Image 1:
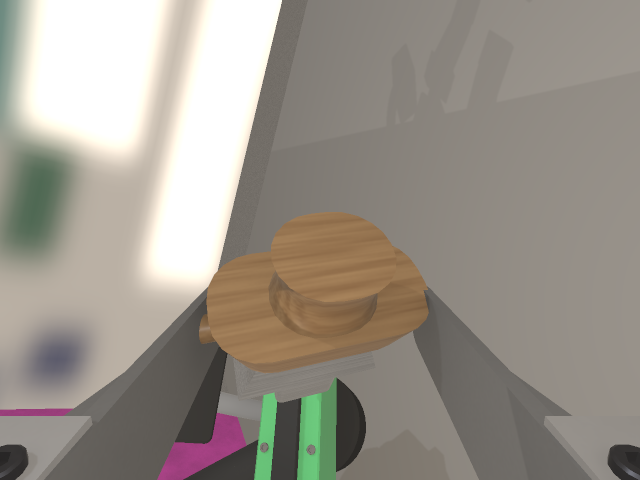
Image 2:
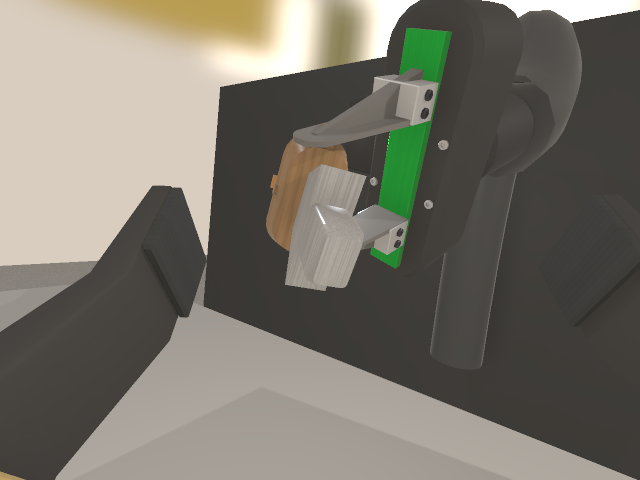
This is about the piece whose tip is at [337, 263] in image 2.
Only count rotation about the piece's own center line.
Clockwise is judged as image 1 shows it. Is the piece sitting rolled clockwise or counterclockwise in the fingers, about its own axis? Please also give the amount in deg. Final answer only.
counterclockwise, 16°

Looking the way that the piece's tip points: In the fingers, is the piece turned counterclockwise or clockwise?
counterclockwise
